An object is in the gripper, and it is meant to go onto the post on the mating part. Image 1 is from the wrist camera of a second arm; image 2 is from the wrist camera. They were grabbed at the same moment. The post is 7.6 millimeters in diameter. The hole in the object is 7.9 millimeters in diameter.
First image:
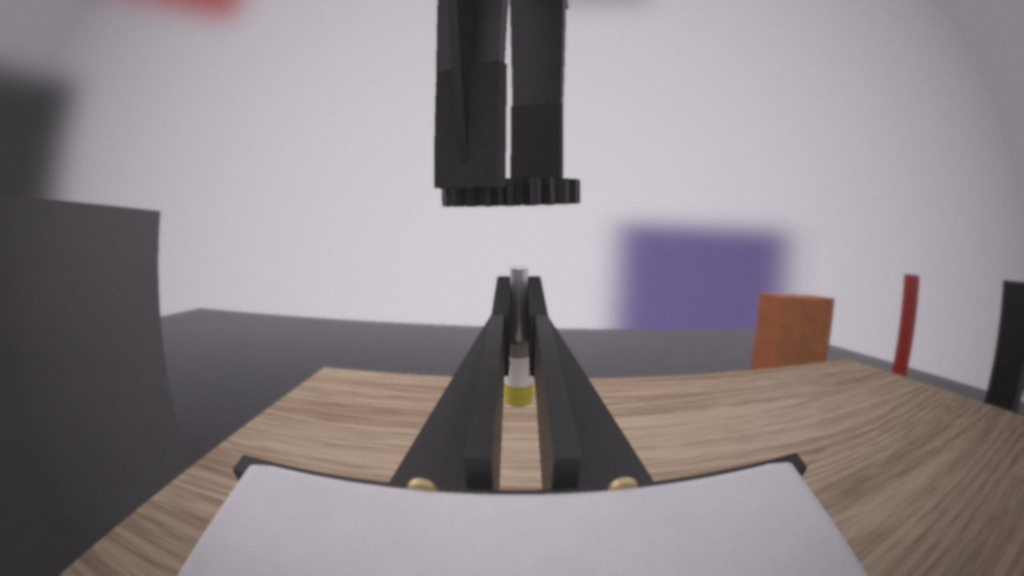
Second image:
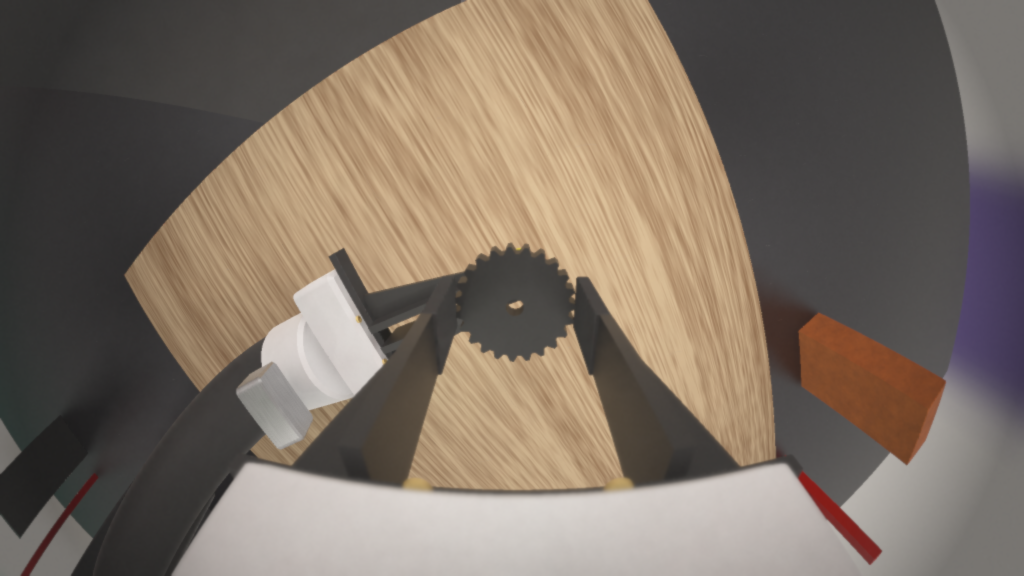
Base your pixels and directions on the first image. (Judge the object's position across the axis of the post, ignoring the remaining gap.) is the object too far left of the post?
yes

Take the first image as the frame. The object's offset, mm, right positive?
-3 mm

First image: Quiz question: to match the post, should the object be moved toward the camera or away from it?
Away from it

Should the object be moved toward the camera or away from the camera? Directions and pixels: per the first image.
away from the camera

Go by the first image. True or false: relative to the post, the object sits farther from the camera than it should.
False
